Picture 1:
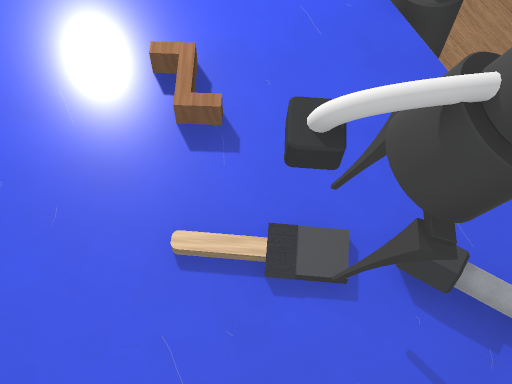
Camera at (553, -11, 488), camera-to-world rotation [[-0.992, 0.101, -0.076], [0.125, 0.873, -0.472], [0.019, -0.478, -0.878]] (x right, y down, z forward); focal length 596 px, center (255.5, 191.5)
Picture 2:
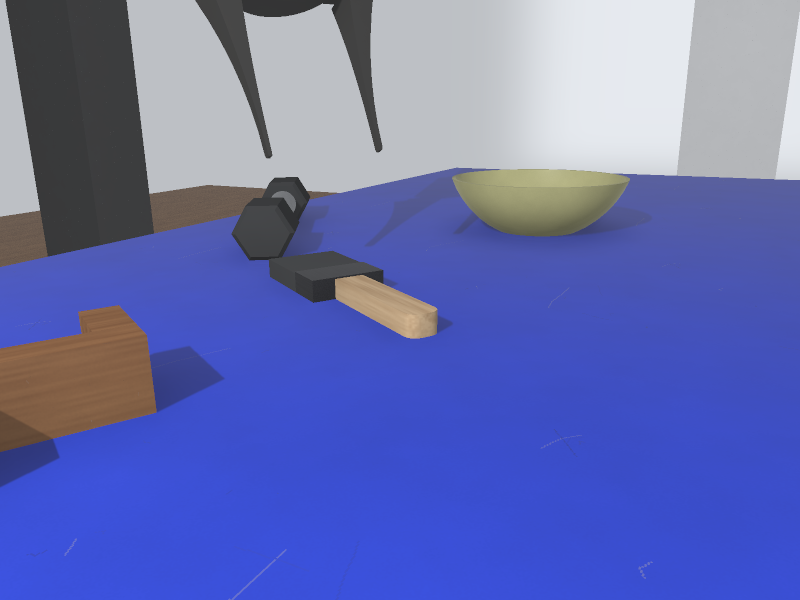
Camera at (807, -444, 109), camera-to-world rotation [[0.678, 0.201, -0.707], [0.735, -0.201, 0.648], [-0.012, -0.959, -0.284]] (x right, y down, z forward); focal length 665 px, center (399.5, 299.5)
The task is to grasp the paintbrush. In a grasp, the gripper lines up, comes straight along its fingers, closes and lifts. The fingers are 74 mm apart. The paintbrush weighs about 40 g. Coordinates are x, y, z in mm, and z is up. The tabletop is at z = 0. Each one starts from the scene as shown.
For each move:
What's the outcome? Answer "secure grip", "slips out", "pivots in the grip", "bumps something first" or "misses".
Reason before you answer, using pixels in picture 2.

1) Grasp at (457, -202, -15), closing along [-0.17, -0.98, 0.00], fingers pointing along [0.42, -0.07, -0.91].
Open fingertips: (258, 309) and (360, 291)
Their height above the table: -15 mm
Way in: a finger hits the table at (251, 284).
Answer: bumps something first

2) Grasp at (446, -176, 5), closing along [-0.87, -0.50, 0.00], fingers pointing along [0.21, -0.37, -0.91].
Open fingertips: (283, 258) and (382, 264)
Their height above the table: 5 mm
Way in: clear.
The fingers overlap it by 7 mm from their tips.
They meet a corner or a slope.
That's too steep for friction to hold.
Answer: slips out

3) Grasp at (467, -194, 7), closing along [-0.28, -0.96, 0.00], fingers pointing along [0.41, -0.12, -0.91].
Open fingertips: (273, 275) and (381, 262)
Their height above the table: 7 mm
Way in: clear.
The fingers overlap it by 7 mm from their tips.
Width at the pads: 46 mm
Once gripped, the pads press on it head-on.
Weight: about 40 g
Center of mass: (343, 283)
The pads can hold that.
Answer: secure grip

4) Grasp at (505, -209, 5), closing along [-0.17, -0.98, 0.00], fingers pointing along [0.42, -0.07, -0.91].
Open fingertips: (290, 295) and (401, 276)
Their height above the table: 5 mm
Way in: clear.
The fingers overlap it by 10 mm from their tips.
Width at the pads: 46 mm
Once gripped, the pads press on it head-on.
Weight: about 40 g
Center of mass: (343, 283)
The pads can hold that.
Answer: secure grip

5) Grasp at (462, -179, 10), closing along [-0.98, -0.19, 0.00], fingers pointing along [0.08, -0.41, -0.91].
Open fingertips: (302, 251) and (387, 265)
Their height above the table: 10 mm
Way in: clear.
The fingers overlap it by 3 mm from their tips.
They meet a corner or a slope.
That's too steep for friction to hold.
Answer: slips out

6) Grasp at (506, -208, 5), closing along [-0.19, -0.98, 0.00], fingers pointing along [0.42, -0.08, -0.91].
Open fingertips: (291, 296) and (402, 277)
Their height above the table: 5 mm
Way in: clear.
The fingers overlap it by 10 mm from their tips.
Width at the pads: 45 mm
Once gripped, the pads press on it head-on.
Weight: about 40 g
Center of mass: (343, 283)
The pads can hold that.
Answer: secure grip
